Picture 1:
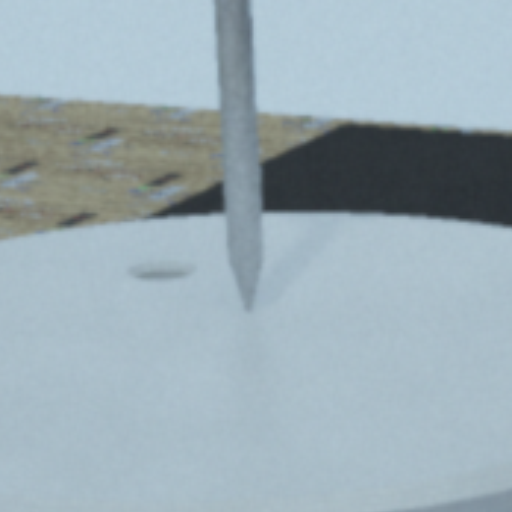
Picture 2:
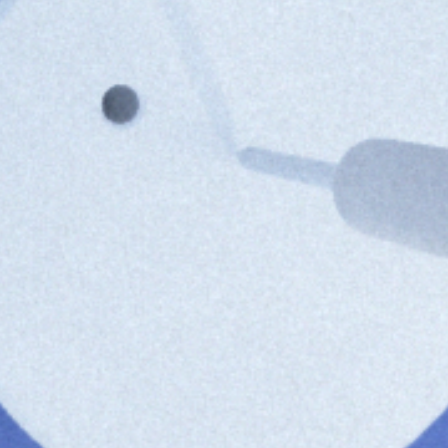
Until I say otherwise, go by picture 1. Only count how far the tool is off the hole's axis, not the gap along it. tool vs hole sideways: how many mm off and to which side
8.3 mm, right
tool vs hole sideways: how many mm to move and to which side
8.3 mm, left
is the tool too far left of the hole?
no
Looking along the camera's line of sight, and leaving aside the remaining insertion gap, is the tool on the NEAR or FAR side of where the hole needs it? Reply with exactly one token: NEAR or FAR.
NEAR
